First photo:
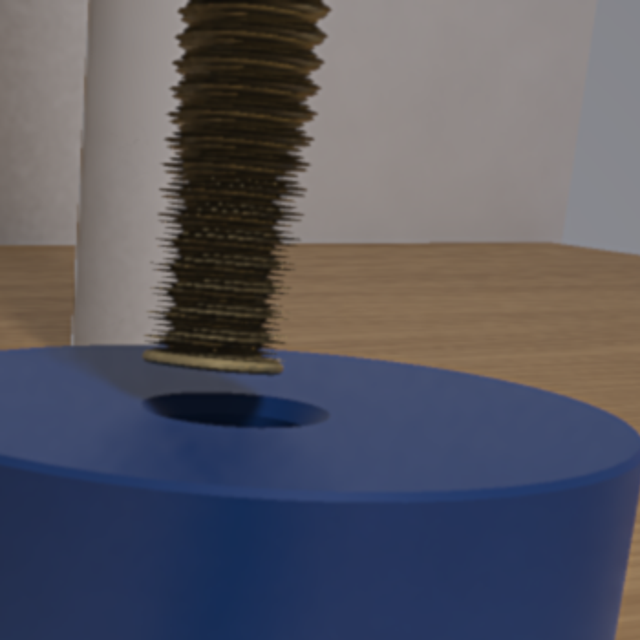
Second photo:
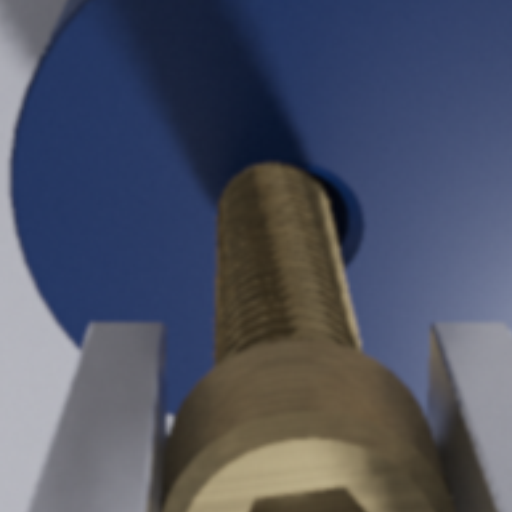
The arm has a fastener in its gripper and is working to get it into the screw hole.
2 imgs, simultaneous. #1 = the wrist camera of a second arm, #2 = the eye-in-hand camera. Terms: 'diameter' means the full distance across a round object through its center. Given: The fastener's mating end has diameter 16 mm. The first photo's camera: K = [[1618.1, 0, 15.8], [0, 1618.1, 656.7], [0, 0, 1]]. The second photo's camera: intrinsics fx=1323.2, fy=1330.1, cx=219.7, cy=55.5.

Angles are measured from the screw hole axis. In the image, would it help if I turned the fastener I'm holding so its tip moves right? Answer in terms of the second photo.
Yes

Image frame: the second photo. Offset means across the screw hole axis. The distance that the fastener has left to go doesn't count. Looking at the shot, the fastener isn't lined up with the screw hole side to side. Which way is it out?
Left

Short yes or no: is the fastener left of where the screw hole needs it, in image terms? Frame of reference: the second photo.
Yes

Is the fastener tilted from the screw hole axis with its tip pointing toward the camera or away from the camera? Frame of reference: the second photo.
away

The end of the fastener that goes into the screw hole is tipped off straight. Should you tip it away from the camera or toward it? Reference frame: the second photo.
toward

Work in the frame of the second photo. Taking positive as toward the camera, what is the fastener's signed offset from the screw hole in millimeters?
+3.8 mm

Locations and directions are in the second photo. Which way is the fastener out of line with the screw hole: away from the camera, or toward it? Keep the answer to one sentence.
It is out of line toward the camera.
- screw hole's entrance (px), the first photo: (234, 409)
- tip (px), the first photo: (211, 367)
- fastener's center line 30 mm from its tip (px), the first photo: (246, 77)
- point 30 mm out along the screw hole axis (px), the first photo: (259, 114)
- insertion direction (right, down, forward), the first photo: [-0.04, 0.94, 0.33]
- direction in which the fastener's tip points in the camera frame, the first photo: [-0.09, 0.97, 0.23]
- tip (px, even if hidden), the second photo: (272, 214)
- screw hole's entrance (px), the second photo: (293, 226)
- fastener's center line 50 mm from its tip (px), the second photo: (290, 384)
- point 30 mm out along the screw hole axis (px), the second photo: (298, 340)
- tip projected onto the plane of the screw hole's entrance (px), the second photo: (272, 203)
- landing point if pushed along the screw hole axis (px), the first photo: (209, 401)

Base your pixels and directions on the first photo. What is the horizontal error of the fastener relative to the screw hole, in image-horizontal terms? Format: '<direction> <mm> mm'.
left 2.8 mm

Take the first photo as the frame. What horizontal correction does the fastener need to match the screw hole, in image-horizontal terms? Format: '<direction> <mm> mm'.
right 2.8 mm
